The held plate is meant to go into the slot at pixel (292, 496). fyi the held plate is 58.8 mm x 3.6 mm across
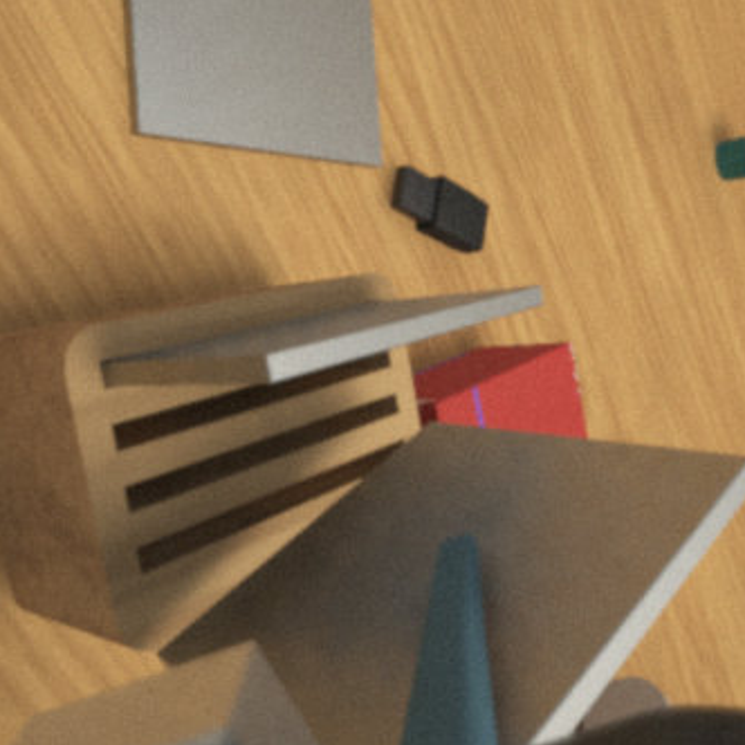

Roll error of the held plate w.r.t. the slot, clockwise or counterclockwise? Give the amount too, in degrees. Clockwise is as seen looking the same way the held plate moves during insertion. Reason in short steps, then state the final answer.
Across its leading end, its midline runs from [161, 662] to [434, 429]
Matched to the slot, that would run from [136, 601] to [449, 478]
So it's rolled about 20° counterclockwise
Answer: Counterclockwise, 20 degrees
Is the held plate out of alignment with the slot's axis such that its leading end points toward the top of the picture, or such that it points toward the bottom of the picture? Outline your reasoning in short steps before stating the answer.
Leading end at [314, 531]
50 mm back along its center line: [518, 598]
If it were straight, that would be at [562, 568]
The difference has a component of 33.0 px toward the bottom of the picture
At about 8.27 px/mm, that's 33.0 / 8.27 = 4.0 mm
Its tail end leans asin(4.0 / 50) = 5° that way, so its leading end points toward the top of the picture
Answer: Up
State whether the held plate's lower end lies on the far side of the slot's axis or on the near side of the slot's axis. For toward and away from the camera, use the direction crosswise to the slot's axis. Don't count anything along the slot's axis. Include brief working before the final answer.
Leading end at [314, 531], slot at [292, 496]
Gap along the axis ≈ 12.1 mm
Pushed straight in, it lands at [269, 525]
Its miss has a component of 17.2 px to the near side
Scale that way ≈ 4.52 px/mm
Offset = 17.2 / 4.52 = 3.8 mm
Answer: Near side
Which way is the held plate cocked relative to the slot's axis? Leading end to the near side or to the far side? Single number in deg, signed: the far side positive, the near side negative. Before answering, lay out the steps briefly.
Leading end at [314, 531]
50 mm back along its center line: [518, 598]
If it were straight, that would be at [562, 568]
The difference has a component of 35.5 px to the near side
At about 4.55 px/mm, that's 35.5 / 4.55 = 7.8 mm
Its tail end leans asin(7.8 / 50) = 9° that way, so its leading end points to the far side
Answer: 9
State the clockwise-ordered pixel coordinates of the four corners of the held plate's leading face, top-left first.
[155, 653], [430, 421], [438, 437], [167, 671]
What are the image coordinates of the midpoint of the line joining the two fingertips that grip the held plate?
[469, 565]
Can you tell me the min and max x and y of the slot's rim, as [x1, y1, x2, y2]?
[136, 438, 407, 575]
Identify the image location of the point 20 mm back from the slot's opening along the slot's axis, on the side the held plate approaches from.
[368, 505]
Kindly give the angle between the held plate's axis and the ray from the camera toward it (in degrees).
32 degrees
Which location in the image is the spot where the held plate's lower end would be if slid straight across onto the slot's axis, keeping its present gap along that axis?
[336, 501]
